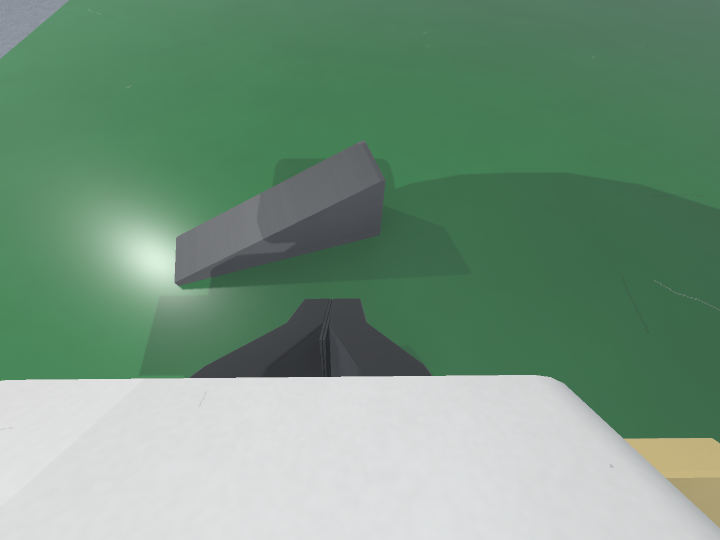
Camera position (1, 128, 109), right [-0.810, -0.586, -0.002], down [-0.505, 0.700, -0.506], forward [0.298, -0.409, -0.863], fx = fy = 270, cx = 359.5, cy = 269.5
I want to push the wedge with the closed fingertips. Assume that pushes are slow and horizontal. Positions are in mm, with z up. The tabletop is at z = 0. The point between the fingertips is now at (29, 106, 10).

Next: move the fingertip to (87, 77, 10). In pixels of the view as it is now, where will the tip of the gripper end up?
(277, 209)

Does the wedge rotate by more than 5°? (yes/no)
yes

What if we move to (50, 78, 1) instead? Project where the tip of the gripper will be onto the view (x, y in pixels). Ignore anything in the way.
(338, 258)

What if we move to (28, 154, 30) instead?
(204, 454)
